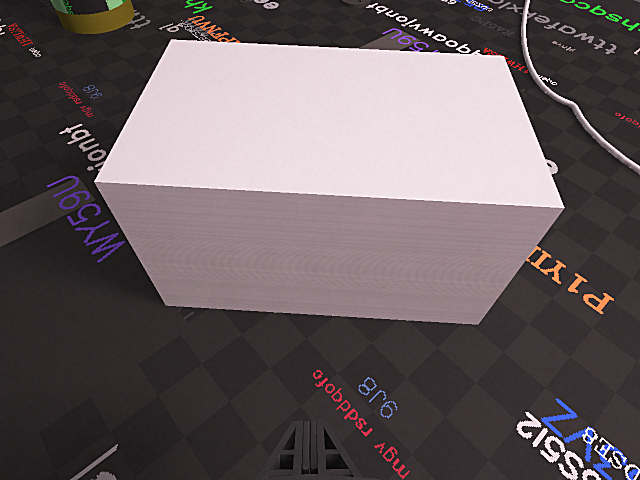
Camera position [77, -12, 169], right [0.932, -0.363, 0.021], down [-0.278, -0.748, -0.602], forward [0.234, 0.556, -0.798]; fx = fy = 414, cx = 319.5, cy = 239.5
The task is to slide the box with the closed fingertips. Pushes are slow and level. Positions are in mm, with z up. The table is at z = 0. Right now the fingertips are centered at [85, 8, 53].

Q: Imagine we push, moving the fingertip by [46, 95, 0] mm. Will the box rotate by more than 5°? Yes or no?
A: No

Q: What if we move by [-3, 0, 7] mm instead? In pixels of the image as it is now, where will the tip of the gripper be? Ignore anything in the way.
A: [299, 442]

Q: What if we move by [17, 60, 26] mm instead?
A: [293, 196]

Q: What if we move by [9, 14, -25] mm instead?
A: [321, 403]

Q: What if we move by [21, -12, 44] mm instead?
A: [451, 415]

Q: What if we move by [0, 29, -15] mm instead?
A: [278, 362]

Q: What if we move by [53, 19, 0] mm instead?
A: [449, 314]

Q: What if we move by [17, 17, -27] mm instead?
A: [340, 388]

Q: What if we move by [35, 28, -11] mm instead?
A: [379, 324]
